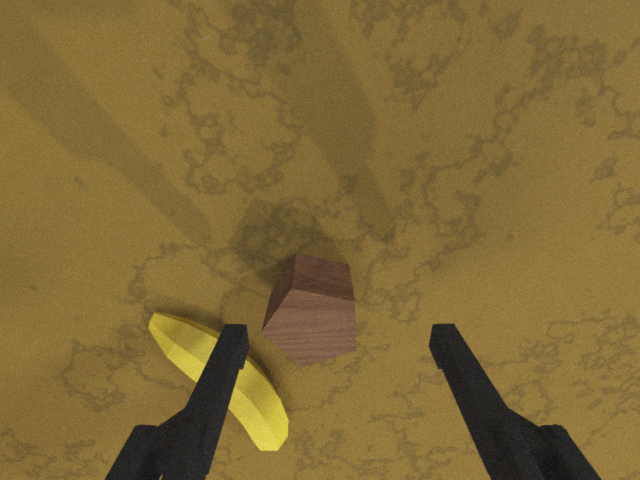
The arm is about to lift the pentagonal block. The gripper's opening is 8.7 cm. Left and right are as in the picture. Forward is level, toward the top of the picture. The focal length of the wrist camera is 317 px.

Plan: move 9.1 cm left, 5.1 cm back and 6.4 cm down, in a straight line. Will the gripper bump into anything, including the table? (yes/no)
yes

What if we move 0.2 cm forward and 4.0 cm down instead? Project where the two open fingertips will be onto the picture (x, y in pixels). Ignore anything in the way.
(262, 285) and (409, 285)

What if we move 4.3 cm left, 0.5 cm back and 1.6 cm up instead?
(144, 370) and (342, 369)

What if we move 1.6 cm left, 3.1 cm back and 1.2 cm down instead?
(229, 365) and (387, 364)

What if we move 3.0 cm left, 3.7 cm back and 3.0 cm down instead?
(214, 348) and (356, 348)

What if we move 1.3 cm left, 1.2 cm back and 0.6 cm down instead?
(228, 344) and (398, 344)
